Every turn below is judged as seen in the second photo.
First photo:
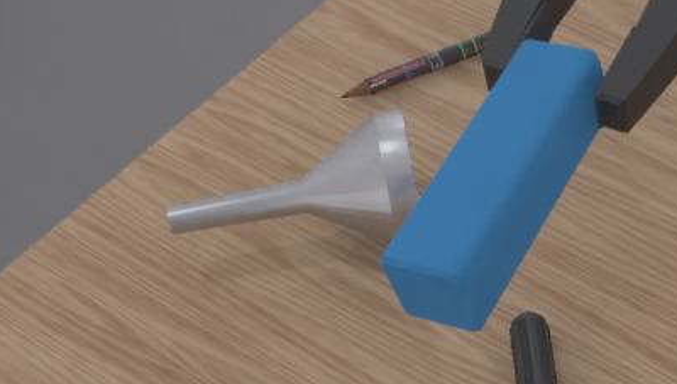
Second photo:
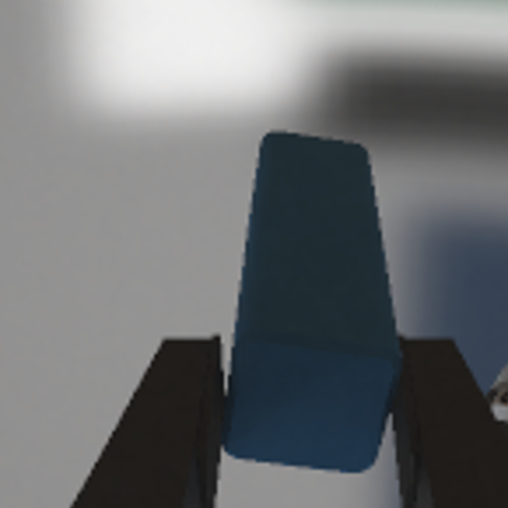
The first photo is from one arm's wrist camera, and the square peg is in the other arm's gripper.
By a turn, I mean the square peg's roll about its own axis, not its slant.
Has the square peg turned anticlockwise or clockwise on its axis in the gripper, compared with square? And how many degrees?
9 deg clockwise

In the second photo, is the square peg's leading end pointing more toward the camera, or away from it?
Away
